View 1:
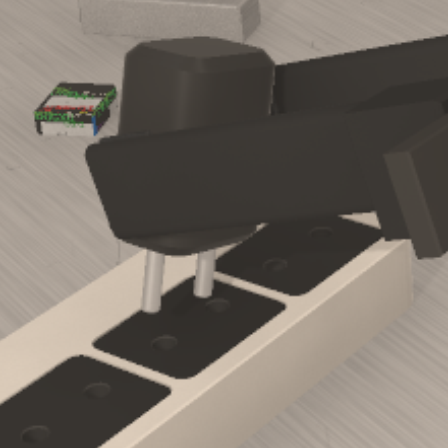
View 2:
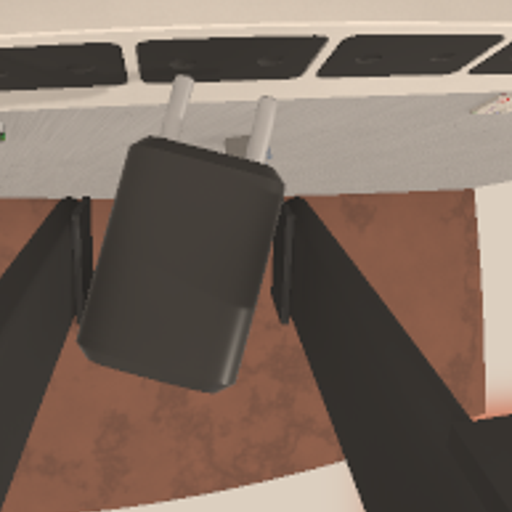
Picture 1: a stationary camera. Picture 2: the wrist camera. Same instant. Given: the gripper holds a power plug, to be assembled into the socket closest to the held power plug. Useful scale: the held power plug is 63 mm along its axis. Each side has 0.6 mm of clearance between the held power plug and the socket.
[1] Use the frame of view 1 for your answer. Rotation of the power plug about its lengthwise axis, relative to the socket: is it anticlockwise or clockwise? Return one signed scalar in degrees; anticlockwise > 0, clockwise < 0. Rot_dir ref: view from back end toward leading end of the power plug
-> 1
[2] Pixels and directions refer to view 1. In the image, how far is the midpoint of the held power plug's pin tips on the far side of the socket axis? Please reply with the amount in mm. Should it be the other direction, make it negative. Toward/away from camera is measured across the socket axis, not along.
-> 3
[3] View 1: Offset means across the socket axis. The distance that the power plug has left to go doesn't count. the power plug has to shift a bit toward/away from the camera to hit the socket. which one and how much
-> toward, 3 mm
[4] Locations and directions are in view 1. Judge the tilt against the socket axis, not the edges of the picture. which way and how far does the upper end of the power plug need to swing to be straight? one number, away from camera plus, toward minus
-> -13°
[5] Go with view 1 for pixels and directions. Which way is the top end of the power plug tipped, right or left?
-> It's tipped right.
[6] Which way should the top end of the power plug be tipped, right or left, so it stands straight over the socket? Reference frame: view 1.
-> It should be tipped left.
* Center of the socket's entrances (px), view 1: (190, 324)
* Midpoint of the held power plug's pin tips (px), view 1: (176, 303)
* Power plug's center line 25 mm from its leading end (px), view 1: (187, 202)
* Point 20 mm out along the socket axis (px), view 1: (182, 252)
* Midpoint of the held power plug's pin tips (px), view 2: (227, 87)
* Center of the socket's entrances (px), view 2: (227, 62)
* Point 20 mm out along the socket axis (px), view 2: (234, 153)
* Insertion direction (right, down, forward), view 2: [-0.05, -0.98, 0.21]
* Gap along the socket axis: 5 mm
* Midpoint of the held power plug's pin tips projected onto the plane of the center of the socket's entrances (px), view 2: (226, 67)
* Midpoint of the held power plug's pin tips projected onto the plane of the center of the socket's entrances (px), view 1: (178, 319)
